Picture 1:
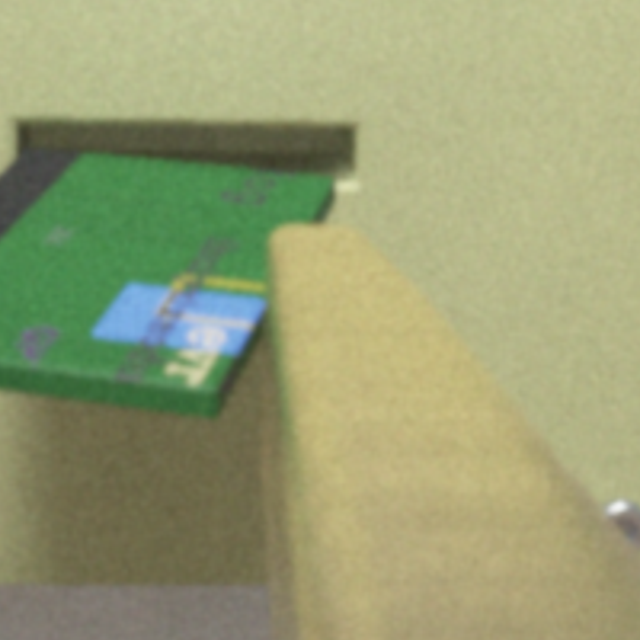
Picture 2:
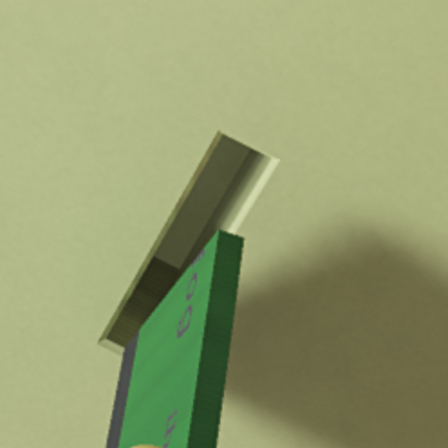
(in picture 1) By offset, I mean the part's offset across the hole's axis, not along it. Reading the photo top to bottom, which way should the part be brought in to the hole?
Toward the top
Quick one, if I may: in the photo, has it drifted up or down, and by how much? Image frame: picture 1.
Down, 0.9 mm
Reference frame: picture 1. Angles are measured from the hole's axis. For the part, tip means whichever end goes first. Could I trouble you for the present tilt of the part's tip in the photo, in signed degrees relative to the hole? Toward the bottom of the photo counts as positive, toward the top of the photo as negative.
-10°
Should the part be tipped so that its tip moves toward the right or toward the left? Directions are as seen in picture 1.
Its tip should move toward the left.
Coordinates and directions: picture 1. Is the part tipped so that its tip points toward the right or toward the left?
Its tip points toward the right.
